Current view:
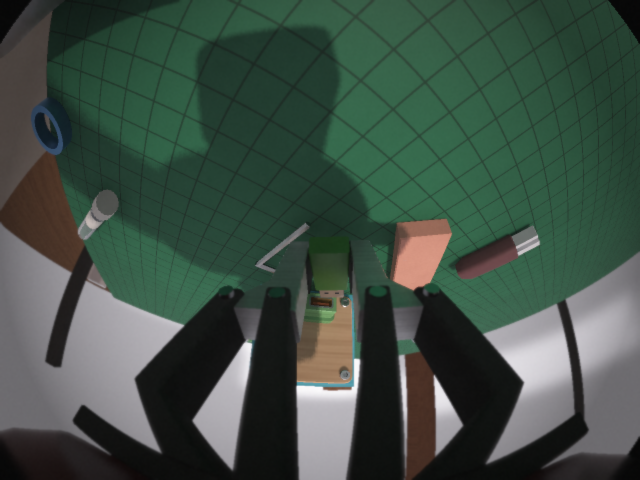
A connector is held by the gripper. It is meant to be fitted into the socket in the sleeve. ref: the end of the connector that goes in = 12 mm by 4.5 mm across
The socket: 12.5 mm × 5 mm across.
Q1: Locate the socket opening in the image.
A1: (321, 302)

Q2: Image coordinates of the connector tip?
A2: (332, 293)

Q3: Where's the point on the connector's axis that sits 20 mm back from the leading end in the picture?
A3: (330, 275)

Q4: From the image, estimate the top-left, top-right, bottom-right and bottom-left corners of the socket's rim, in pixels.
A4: (311, 296), (331, 299), (331, 307), (310, 304)

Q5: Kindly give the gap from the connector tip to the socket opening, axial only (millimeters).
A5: 17.4

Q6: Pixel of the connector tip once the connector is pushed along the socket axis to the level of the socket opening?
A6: (324, 304)

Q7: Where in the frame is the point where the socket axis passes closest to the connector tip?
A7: (328, 290)

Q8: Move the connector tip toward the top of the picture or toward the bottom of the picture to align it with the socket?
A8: up

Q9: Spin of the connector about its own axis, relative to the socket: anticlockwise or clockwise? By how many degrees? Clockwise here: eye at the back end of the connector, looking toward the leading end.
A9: 1° anticlockwise

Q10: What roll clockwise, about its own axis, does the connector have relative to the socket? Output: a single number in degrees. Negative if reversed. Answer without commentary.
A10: -1

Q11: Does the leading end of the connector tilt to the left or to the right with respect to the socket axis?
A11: right

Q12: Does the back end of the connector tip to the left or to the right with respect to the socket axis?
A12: left

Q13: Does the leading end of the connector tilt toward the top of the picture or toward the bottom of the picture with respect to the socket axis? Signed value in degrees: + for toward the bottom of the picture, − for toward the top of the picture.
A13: +1
